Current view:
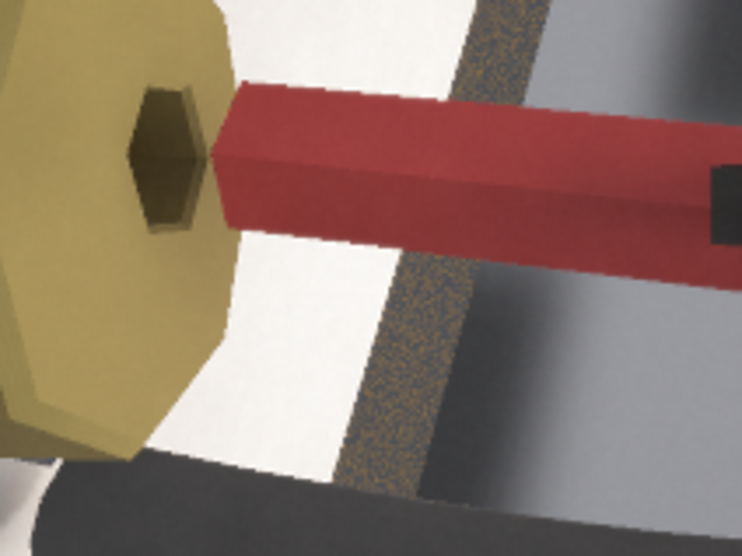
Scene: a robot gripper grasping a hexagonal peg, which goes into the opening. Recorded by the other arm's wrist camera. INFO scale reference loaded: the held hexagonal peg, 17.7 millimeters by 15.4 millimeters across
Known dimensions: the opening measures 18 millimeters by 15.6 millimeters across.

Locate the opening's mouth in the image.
(170, 156)
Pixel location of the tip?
(253, 155)
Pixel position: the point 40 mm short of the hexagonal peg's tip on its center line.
(617, 194)
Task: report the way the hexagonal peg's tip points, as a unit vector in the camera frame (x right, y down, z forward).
[-0.97, -0.10, 0.22]
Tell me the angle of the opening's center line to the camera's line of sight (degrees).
64.3 degrees
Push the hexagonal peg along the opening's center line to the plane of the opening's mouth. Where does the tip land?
(137, 155)
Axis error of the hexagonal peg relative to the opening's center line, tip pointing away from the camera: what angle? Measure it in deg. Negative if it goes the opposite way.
7.6
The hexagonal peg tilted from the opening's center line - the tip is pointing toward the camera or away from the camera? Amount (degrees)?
away, 7.6 degrees
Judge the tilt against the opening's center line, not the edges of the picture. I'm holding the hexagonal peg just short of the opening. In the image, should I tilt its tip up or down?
Down
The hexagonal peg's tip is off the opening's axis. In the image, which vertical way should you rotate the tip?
Down
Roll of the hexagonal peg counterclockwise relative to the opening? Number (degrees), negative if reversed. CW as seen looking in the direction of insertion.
-0.1
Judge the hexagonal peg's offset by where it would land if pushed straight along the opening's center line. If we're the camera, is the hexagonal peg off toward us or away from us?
toward us
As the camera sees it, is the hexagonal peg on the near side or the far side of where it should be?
the near side
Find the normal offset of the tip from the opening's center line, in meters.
0.0076 m
